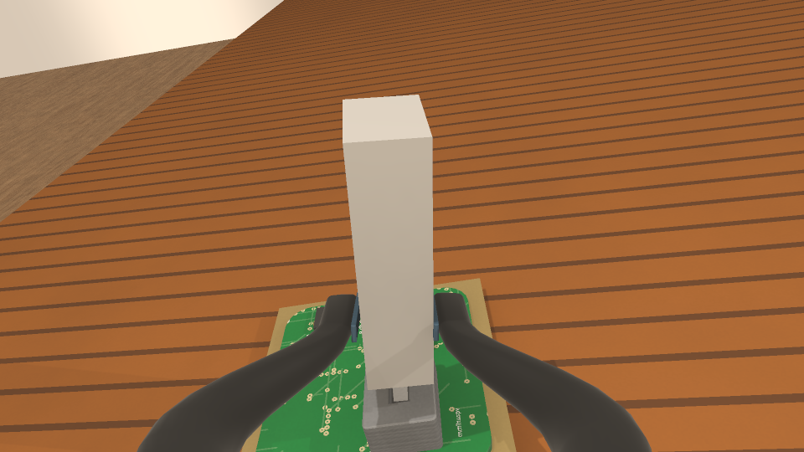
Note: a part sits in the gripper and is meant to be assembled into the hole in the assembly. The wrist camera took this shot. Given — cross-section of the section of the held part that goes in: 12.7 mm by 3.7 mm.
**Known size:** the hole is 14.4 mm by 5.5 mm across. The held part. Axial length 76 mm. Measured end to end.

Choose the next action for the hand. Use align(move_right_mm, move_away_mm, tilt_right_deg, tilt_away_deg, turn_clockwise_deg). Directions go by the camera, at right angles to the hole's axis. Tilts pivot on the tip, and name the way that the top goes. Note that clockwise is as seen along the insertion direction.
align(0.0, 2.9, -8, 3, 4)

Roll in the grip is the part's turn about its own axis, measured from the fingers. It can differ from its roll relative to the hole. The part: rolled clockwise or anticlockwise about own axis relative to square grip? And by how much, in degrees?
Anticlockwise, 4°

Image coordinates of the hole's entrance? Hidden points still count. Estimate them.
(398, 381)

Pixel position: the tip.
(398, 383)

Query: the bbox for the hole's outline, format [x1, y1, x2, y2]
[388, 360, 408, 403]

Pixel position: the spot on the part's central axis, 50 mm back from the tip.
(390, 228)

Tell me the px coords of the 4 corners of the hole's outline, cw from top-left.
(389, 363), (407, 360), (408, 400), (388, 403)

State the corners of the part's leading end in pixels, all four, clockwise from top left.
(390, 367), (403, 365), (407, 400), (394, 401)

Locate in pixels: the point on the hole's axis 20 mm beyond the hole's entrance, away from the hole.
(384, 327)

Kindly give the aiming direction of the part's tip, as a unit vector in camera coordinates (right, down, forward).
[0.04, 0.84, 0.55]

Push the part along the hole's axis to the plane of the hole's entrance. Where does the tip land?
(400, 388)
